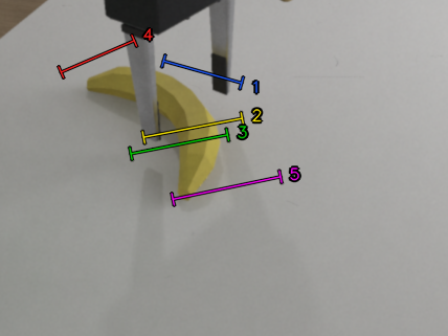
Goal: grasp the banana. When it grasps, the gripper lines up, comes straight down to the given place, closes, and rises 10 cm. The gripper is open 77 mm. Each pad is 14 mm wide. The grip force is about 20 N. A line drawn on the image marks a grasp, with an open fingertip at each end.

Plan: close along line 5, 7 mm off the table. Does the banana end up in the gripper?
No.
